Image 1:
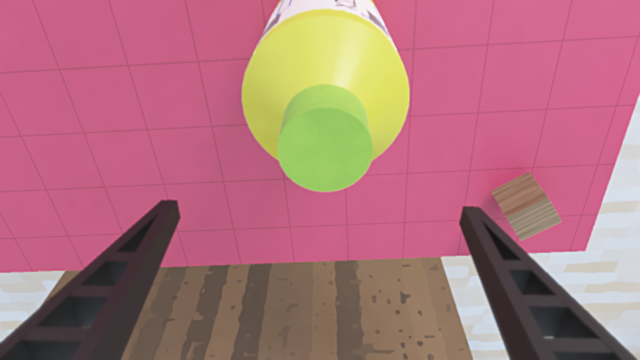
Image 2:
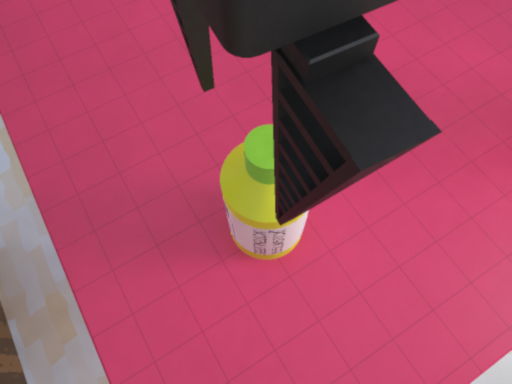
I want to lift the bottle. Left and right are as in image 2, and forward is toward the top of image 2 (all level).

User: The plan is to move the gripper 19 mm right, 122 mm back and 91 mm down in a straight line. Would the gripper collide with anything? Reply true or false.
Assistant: false
